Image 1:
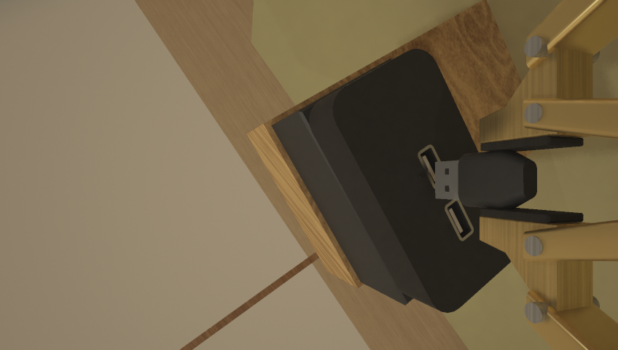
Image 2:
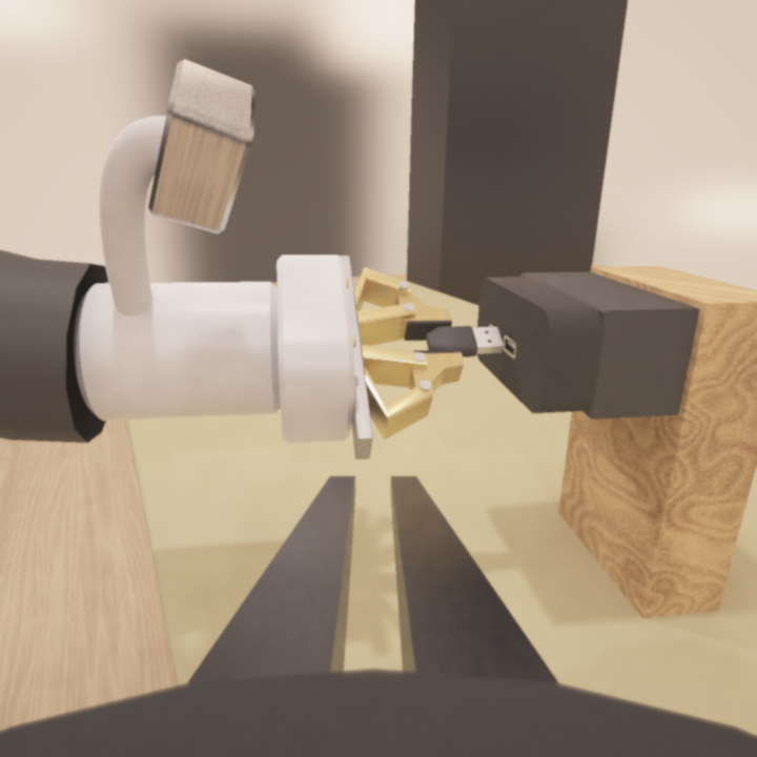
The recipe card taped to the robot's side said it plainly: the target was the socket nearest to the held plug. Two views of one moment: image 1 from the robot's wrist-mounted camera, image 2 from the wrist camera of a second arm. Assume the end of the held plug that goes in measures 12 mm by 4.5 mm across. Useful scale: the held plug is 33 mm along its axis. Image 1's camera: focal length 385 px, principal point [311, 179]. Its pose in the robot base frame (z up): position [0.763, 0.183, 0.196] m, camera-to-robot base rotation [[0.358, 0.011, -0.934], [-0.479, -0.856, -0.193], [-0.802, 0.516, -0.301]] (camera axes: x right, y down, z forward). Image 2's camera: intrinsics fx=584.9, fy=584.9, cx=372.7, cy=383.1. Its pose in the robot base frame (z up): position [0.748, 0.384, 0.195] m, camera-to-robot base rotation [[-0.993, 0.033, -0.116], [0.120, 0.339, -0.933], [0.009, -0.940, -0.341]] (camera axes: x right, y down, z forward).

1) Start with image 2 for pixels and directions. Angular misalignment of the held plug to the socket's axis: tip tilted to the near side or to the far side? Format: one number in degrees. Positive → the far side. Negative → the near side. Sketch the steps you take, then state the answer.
If it were straight, the held plug would be seen about 70° from end-on
It's seen about 71° from end-on
Its rear end leans 71 - 70 = 1° to the far side, so its tip points to the near side
So: -1

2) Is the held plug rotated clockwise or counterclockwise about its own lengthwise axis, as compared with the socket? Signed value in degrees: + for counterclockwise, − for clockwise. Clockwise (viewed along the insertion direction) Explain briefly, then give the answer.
Across its tip, its midline runs from [496, 329] to [502, 349]
Matched to the socket, that would run from [495, 335] to [503, 343]
So it's rolled about 31° clockwise
So: -31

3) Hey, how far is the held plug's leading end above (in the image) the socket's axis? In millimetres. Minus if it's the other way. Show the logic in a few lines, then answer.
Tip at [499, 339], socket at [509, 346]
Gap along the axis ≈ 3.6 mm
Pushed straight in, it lands at [507, 339]
Its miss has a component of 7.5 px toward the top of the picture
Scale that way ≈ 2.24 px/mm
Offset = 7.5 / 2.24 = 3.3 mm
So: 3.3

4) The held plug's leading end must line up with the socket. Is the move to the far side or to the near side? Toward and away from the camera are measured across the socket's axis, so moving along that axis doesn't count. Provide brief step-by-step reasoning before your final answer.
Image 2: tip at [499, 339], socket at [509, 346]
Image 1: tip at [440, 180], socket at [433, 167]
Let g be the gap along the axis, d the offset away from image 2's camera, and s the offset downward in image 2
s ≈ -3.4 mm
In image 2 it looks 4.4 mm out along the axis: 0.93 g + 0.36 d = 4.4
In image 1 it looks 4.4 mm across the axis (down is positive): 0.71 d - 0.7 s = 4.4
Solving: g = 3.6 mm, d = 2.8 mm
So: Near side
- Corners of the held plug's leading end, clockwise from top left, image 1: [434, 161], [445, 162], [445, 198], [434, 198]
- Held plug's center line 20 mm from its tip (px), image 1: [489, 179]
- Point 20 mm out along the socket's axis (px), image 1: [478, 164]
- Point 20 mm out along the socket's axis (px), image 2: [466, 348]
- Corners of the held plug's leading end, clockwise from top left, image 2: [497, 326], [503, 345], [501, 352], [495, 333]
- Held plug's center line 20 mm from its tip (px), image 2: [455, 341]
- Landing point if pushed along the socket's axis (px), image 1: [433, 180]

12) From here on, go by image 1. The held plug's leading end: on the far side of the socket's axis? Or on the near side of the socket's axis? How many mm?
Near side, 0.3 mm

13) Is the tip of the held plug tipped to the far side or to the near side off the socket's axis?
Near side

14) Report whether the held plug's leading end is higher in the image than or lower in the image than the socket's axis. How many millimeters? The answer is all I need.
Lower, 4.4 mm
